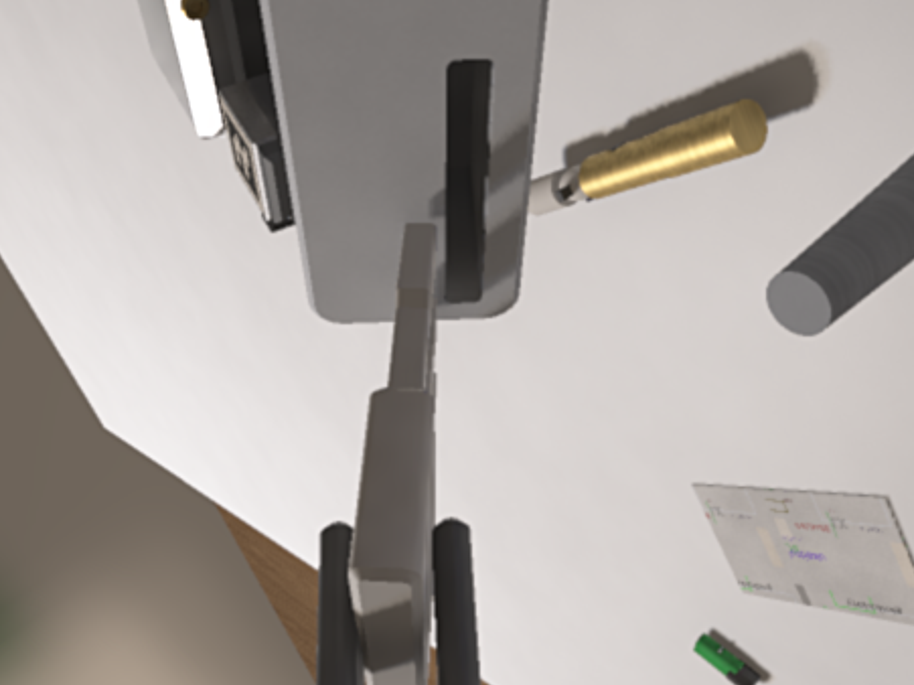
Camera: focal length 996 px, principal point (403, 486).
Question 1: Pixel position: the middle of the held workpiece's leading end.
(422, 312)
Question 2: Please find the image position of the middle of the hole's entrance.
(466, 197)
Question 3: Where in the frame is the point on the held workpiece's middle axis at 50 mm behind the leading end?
(392, 649)
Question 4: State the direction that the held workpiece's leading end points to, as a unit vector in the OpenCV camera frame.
[0.08, -0.85, 0.53]
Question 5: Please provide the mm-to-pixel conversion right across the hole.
8.1
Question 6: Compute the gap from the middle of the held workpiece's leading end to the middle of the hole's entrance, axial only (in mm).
1.4 mm
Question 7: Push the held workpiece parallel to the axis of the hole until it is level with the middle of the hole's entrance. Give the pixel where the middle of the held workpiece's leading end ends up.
(421, 305)
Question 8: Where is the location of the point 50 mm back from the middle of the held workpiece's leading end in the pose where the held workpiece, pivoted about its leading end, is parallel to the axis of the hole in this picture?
(437, 649)
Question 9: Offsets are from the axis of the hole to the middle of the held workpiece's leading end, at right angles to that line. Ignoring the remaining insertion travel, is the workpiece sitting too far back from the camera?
Yes.
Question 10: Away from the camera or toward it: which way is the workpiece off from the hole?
away
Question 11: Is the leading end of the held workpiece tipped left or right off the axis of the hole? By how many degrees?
Right, 6°
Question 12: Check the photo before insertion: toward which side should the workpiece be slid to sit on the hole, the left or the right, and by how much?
The right, 6.7 mm
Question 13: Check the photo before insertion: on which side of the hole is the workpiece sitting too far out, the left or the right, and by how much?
The left, 6.7 mm
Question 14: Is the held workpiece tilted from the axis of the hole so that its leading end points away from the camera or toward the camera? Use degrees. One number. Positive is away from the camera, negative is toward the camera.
0
